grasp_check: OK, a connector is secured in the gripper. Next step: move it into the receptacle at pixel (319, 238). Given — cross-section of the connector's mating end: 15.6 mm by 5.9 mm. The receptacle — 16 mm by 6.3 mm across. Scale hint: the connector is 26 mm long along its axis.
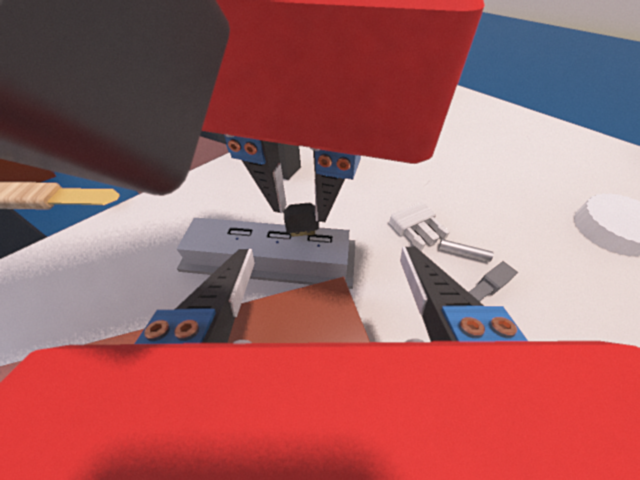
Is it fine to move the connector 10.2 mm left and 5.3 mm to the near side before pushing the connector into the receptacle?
No. That move goes the wrong way. Tilt the connector's top 10 degrees to the far side, pivoting on its tip. Twist it 14 degrees clockwise, as seen from its top. Shift the connector 10.2 mm right and 5.3 mm to the near side. Then slide it straight in.
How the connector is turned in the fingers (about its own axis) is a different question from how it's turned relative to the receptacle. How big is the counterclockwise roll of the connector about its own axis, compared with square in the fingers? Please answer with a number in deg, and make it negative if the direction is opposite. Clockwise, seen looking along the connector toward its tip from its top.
24
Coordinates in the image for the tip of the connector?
(303, 231)
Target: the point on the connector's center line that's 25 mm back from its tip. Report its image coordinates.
(300, 209)
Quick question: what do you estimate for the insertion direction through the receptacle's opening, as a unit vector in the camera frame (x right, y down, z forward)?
[0.02, 0.63, 0.78]
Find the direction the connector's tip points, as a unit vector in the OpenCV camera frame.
[0.00, 0.48, 0.88]
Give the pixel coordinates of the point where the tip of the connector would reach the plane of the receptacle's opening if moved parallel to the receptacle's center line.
(303, 233)
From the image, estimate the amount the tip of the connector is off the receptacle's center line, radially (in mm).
11.5 mm
